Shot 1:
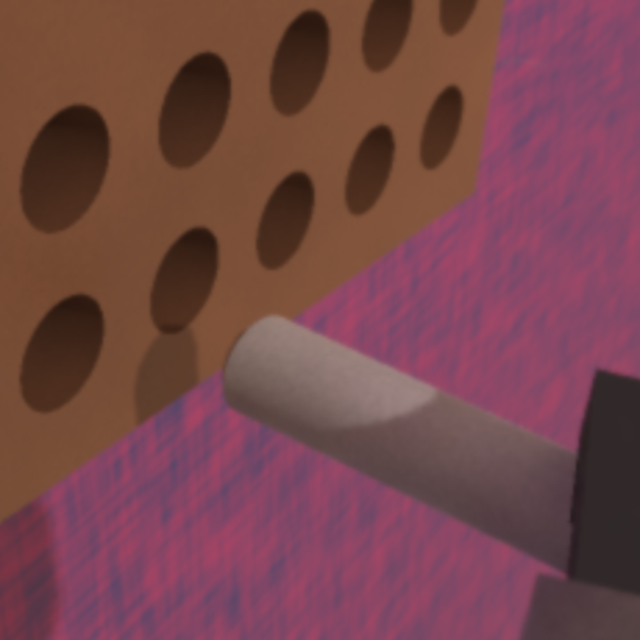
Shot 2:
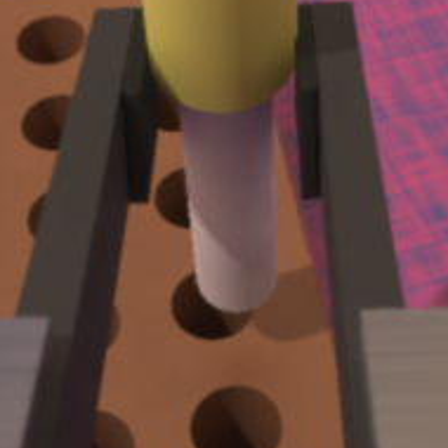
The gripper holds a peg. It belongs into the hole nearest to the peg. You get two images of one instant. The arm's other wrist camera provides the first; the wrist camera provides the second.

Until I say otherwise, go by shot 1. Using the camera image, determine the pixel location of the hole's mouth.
(185, 280)

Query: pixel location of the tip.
(248, 359)

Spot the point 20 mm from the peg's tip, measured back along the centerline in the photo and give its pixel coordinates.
(397, 430)

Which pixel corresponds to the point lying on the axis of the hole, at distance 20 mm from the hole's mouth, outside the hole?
(339, 341)

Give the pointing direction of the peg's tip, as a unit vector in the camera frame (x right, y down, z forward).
[-0.86, -0.37, 0.34]

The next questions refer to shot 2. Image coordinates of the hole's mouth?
(213, 303)

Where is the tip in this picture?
(237, 280)

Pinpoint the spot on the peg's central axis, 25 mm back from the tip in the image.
(231, 183)

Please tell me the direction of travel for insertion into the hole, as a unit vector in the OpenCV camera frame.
[0.04, 0.77, 0.64]

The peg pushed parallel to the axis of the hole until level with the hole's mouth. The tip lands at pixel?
(239, 328)

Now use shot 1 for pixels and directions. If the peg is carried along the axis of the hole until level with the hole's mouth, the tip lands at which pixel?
(156, 322)

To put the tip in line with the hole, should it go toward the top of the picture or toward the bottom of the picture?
up

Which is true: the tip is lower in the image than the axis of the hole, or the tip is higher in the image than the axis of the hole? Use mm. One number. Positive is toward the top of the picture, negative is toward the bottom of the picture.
-6

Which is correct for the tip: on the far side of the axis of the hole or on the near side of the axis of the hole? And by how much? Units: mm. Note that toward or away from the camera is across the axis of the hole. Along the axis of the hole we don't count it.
2 mm to the near side

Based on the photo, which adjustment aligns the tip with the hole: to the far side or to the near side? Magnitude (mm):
2 mm to the far side

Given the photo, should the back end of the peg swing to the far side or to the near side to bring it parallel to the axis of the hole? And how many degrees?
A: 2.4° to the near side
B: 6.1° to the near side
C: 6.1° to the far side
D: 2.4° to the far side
C

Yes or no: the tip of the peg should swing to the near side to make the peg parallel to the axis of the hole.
yes

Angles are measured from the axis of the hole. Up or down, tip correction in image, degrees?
Down 3.0°

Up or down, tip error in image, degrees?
Up 3.0°
